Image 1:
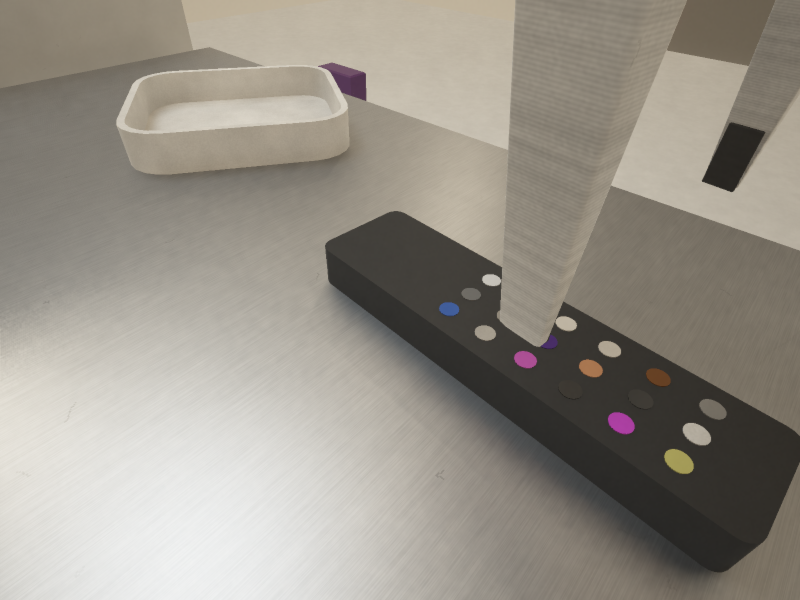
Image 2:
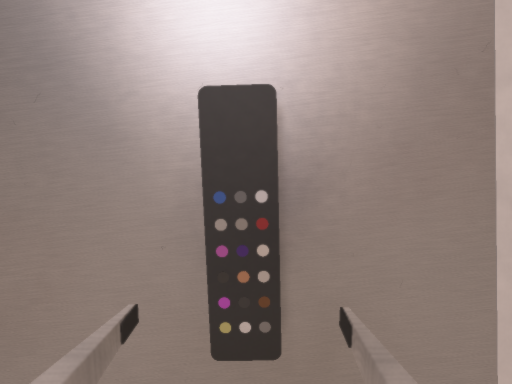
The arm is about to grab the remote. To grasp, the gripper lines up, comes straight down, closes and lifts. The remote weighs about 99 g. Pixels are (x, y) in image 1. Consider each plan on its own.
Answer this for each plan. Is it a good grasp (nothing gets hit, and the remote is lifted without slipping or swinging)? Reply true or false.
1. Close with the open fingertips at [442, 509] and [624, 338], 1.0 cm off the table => true
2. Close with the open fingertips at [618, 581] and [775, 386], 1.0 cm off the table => true
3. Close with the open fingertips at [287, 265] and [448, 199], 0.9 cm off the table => false
